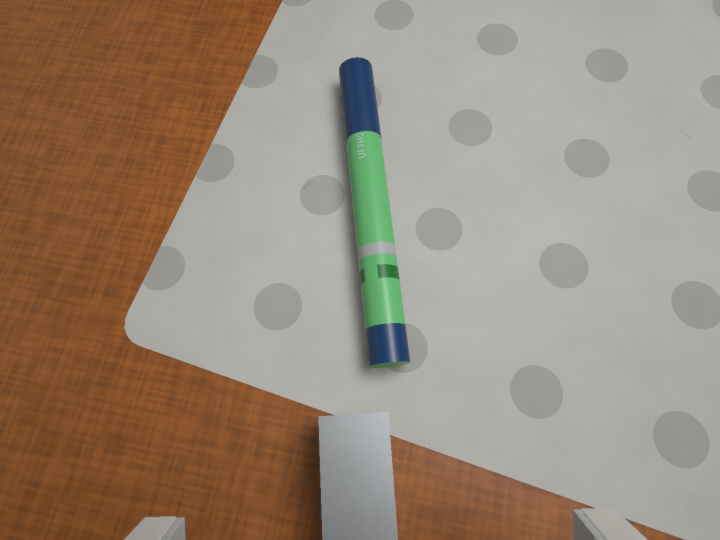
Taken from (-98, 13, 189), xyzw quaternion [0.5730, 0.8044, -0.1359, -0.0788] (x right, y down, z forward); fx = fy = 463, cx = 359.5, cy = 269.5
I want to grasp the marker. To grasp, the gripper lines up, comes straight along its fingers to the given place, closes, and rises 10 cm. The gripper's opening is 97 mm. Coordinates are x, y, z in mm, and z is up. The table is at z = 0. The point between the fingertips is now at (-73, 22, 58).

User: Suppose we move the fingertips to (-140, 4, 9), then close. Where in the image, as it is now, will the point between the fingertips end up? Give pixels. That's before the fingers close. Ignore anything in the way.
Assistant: (388, 307)

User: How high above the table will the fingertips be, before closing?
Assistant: 9 mm

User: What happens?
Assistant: It's held firmly, and lifts cleanly.

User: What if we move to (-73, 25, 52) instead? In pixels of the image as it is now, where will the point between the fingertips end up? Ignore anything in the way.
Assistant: (386, 529)

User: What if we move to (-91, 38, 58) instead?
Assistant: (459, 481)

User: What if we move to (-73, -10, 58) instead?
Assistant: (261, 485)
